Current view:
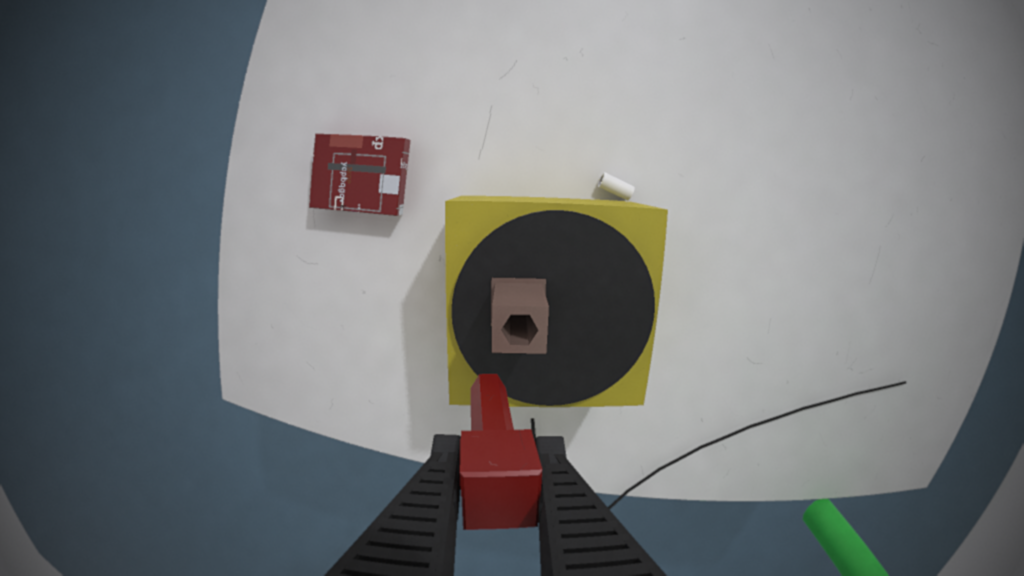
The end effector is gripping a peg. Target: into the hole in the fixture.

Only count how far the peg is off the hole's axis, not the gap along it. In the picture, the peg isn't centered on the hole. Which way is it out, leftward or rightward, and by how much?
Leftward, 13 mm

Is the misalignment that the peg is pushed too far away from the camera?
Yes

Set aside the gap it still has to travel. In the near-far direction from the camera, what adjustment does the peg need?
Move it nearer the camera.

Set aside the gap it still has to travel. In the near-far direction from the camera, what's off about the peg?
It's too far from the camera.

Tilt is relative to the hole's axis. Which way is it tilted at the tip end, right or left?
left

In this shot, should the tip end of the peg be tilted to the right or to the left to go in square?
It should be tilted to the right.

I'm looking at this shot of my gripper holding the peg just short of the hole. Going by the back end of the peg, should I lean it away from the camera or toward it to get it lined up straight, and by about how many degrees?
Away from the camera, 4°

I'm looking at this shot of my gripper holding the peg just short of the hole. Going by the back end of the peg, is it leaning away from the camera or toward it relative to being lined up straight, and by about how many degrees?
Toward the camera, 4°

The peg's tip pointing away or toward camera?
away
